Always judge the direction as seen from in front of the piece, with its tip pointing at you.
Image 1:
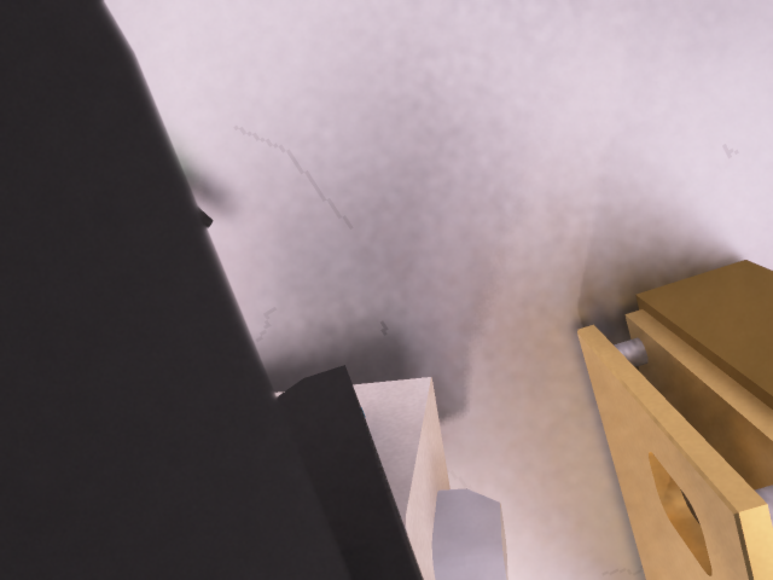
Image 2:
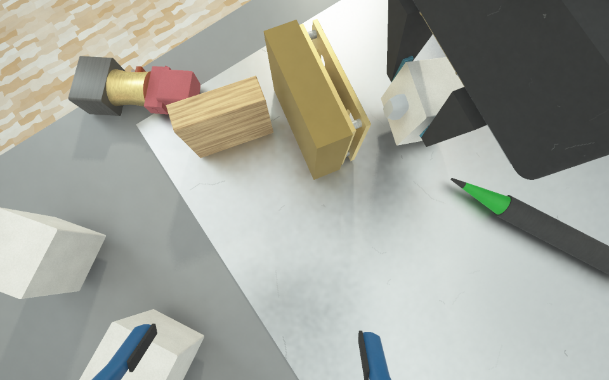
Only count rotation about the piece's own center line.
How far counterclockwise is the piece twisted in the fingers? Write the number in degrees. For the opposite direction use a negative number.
-1
